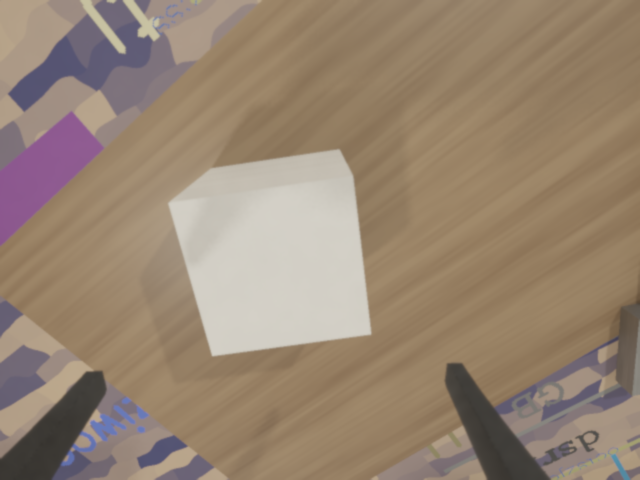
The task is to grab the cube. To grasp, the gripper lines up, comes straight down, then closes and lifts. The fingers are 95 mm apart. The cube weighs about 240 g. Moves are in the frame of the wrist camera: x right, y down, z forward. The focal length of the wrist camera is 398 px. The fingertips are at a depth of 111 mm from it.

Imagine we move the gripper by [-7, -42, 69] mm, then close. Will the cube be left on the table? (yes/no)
no

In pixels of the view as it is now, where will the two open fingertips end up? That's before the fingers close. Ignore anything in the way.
[173, 233] and [383, 230]

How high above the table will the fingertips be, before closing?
29 mm

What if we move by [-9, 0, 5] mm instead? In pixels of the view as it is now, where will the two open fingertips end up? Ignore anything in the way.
[83, 373] and [409, 366]

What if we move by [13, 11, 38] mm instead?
[194, 373] and [447, 368]

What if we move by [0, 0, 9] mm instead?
[120, 369] and [436, 362]

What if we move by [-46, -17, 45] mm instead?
[49, 296] and [294, 291]

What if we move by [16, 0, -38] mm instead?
[77, 455] and [595, 441]

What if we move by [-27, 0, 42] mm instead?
[93, 341] and [342, 336]

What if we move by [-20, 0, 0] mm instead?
[32, 380] and [374, 372]
